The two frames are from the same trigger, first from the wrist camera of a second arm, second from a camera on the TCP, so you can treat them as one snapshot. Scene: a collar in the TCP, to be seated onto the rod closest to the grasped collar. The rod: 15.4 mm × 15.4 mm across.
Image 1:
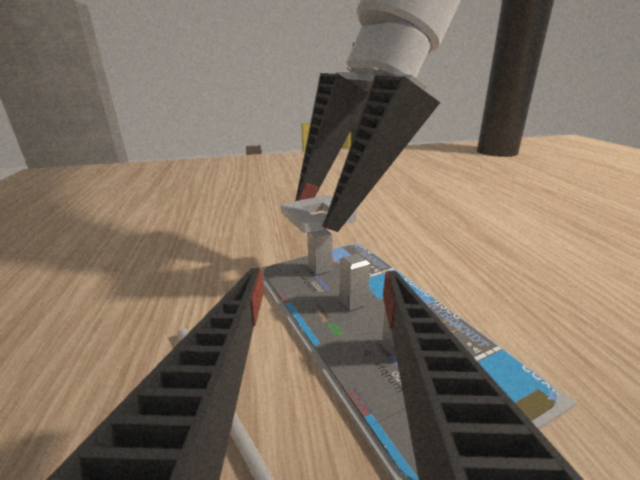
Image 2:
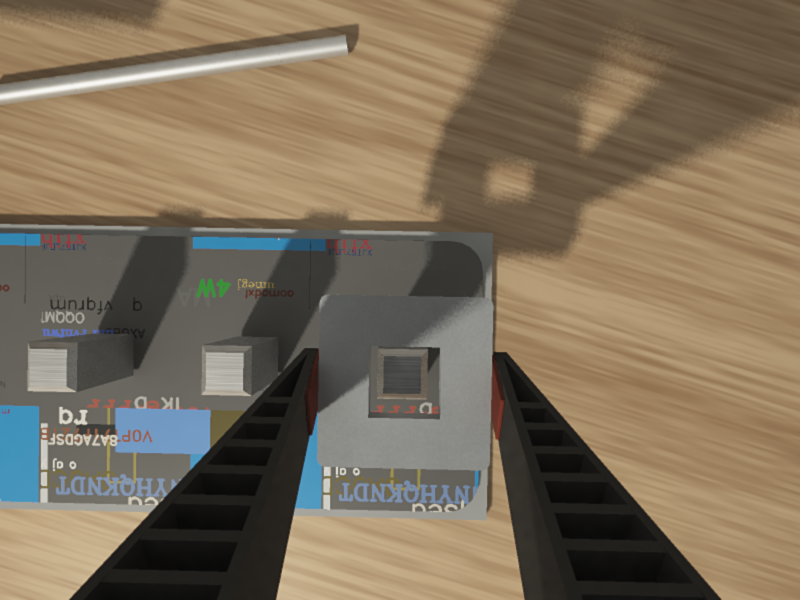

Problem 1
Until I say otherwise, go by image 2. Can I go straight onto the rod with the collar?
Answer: Yes. It's lined up and straight, so guide it straight on.
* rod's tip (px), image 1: (319, 230)
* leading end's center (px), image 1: (317, 216)
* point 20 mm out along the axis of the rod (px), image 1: (319, 207)
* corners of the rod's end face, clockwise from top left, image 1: (310, 228), (322, 226), (328, 231), (316, 234)
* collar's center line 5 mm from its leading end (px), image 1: (317, 210)
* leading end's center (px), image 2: (404, 378)
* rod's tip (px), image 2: (402, 375)
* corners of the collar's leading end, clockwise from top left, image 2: (323, 294), (489, 297), (485, 462), (321, 458)
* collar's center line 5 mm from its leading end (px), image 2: (404, 381)
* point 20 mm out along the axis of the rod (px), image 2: (401, 386)
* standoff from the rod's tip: 11.6 mm
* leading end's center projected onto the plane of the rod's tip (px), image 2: (405, 372)
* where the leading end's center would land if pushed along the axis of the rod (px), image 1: (318, 229)
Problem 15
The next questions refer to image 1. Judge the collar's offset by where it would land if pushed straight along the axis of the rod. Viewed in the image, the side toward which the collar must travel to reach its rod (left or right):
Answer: Right
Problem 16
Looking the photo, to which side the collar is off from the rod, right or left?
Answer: Left
